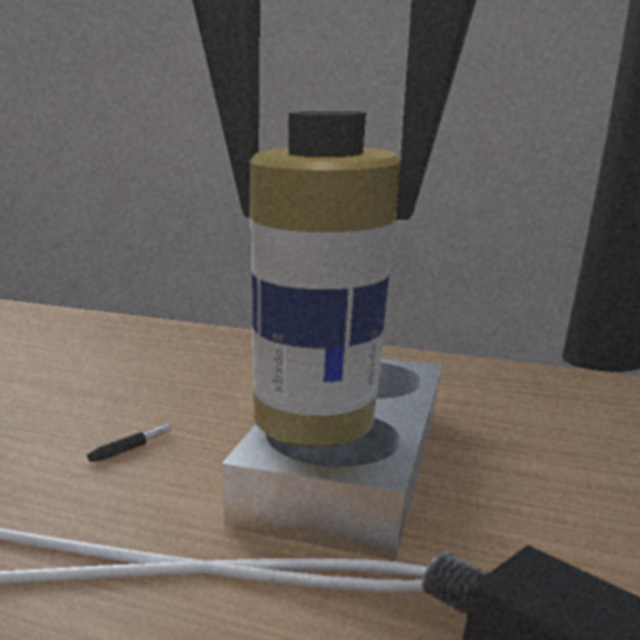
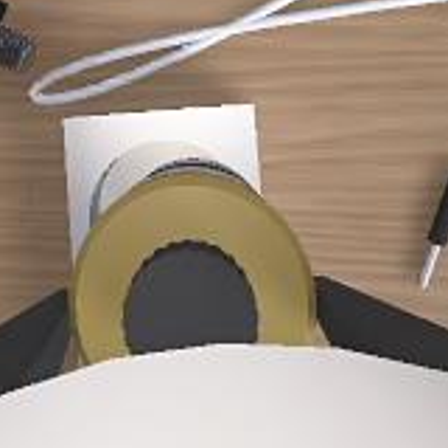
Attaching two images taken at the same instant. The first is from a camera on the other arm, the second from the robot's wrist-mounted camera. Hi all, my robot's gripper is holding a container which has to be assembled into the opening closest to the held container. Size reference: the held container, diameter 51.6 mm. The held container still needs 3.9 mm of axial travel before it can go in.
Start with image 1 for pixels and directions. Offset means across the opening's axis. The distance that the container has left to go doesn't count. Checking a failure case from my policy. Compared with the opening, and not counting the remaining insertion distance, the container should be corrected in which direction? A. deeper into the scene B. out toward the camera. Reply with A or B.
B
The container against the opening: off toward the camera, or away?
away
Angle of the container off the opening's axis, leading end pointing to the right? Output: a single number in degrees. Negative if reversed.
+0.2
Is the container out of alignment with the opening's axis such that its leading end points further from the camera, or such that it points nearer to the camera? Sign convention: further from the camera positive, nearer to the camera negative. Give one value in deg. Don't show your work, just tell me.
+3.3
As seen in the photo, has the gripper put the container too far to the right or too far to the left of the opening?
It has put it too far to the left.
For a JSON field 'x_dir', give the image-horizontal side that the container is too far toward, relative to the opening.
left
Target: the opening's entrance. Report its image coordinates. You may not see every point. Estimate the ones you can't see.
(332, 435)
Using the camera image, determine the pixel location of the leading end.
(313, 420)
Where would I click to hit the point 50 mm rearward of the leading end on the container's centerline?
(318, 304)
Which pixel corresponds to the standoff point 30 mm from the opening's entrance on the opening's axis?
(337, 367)
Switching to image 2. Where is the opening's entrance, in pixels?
(166, 219)
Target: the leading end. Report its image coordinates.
(194, 231)
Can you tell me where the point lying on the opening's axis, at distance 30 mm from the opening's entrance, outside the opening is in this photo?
(163, 236)
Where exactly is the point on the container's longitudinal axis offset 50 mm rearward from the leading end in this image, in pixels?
(193, 257)
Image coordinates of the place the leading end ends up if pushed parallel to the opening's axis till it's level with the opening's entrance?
(194, 229)
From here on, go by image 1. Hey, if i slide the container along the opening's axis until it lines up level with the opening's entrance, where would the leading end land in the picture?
(312, 428)
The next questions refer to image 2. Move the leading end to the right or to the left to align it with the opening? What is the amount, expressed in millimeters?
Left, 10.2 mm
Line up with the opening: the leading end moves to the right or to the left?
Left
